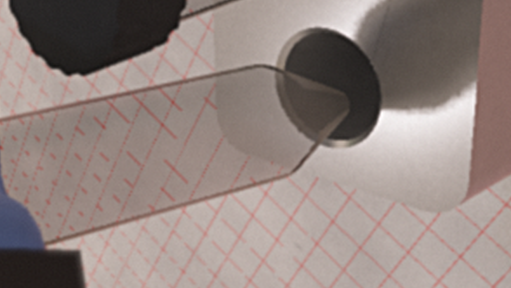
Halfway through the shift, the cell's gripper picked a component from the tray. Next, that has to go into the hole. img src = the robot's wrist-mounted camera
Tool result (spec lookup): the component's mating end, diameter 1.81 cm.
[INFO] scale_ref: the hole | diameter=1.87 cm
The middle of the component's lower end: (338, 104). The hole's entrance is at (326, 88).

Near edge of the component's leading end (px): (348, 99)
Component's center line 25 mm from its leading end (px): (223, 132)
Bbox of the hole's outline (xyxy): [280, 33, 376, 142]
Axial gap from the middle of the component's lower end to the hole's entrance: 2.2 mm
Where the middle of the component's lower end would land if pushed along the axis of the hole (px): (346, 100)
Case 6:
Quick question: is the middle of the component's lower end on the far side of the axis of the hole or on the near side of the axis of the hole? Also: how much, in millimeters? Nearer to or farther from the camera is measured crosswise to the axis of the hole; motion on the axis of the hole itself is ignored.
Near side, 2.7 mm
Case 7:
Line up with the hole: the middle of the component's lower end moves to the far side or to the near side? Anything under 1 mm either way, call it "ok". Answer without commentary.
Far side
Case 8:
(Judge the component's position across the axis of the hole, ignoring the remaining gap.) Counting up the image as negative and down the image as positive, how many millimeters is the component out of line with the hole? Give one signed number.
+3.1 mm
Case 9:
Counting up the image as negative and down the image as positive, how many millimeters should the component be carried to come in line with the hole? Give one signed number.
-3.1 mm
